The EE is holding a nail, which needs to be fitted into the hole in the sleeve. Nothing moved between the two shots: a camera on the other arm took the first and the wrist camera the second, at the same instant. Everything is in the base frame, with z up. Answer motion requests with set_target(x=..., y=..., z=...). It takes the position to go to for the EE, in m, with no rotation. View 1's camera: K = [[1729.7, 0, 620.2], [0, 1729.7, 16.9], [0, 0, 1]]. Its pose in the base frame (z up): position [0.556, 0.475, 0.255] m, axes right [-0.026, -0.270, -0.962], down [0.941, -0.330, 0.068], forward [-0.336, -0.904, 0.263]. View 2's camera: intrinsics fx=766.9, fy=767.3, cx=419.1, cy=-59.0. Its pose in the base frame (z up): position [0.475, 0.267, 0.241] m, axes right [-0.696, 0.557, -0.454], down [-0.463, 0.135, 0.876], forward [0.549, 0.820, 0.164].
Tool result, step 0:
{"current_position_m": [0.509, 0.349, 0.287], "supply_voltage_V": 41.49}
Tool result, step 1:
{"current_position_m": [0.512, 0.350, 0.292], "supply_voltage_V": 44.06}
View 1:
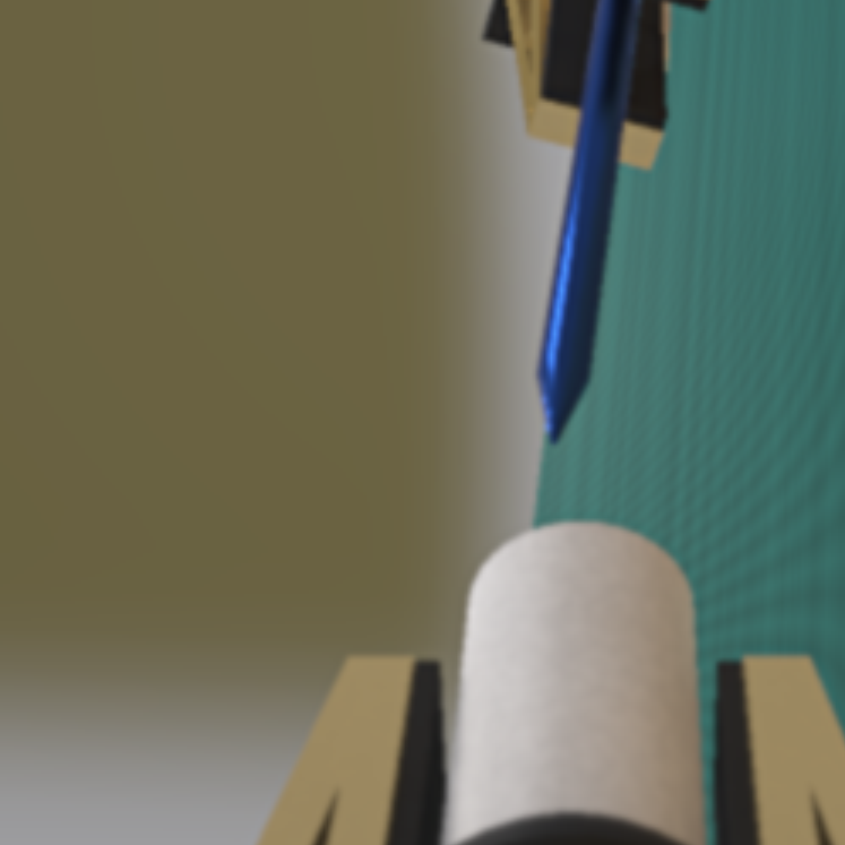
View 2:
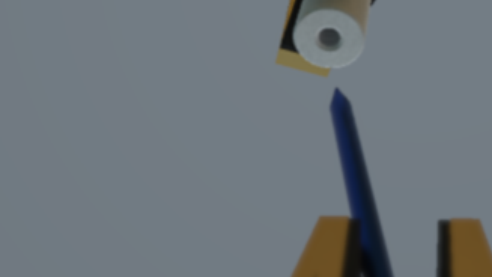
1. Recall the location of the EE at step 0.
[0.509, 0.349, 0.287]
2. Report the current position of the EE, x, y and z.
[0.512, 0.350, 0.292]
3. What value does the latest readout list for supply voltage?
44.06 V
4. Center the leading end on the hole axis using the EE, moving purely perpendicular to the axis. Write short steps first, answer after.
Now at [0.512, 0.350, 0.292]
Move by [0.002, -0.003, -0.001]
x: 0.512 + 0.002 = 0.514
y: 0.350 - 0.003 = 0.347
z: 0.292 - 0.001 = 0.291
So: set_target(x=0.514, y=0.347, z=0.291)
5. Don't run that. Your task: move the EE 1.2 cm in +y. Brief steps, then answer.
Now at [0.512, 0.350, 0.292]
Move by [0.000, 0.012, 0.000]
x: 0.512 + 0.000 = 0.512
y: 0.350 + 0.012 = 0.362
z: 0.292 + 0.000 = 0.292
So: set_target(x=0.512, y=0.362, z=0.292)
